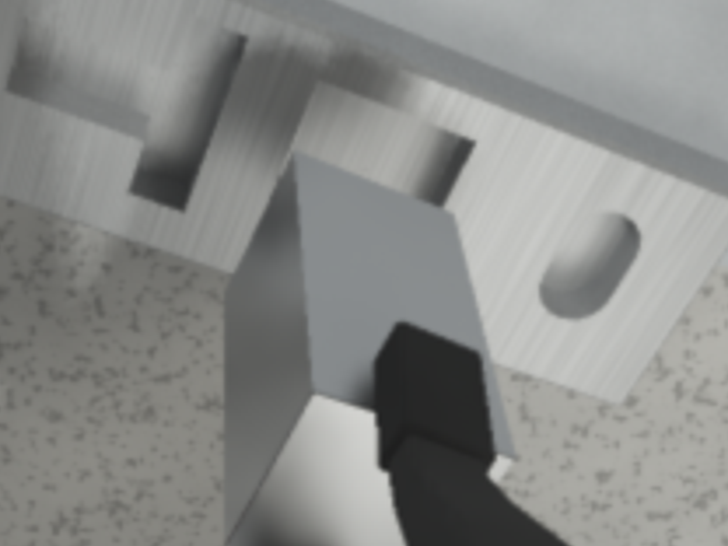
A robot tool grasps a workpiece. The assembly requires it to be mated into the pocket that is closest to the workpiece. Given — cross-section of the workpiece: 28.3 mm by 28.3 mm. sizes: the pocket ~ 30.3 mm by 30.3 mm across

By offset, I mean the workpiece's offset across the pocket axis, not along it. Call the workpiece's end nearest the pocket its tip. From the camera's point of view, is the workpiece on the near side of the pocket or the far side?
The near side.

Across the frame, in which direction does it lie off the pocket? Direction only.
left

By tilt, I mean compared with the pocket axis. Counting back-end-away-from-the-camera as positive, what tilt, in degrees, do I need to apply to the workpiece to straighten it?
-2 degrees

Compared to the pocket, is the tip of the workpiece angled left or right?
Left.

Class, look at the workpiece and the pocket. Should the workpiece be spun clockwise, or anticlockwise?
anticlockwise

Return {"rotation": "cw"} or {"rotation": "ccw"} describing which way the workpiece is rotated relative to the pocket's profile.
{"rotation": "cw"}

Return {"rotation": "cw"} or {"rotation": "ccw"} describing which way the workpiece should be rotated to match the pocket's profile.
{"rotation": "ccw"}
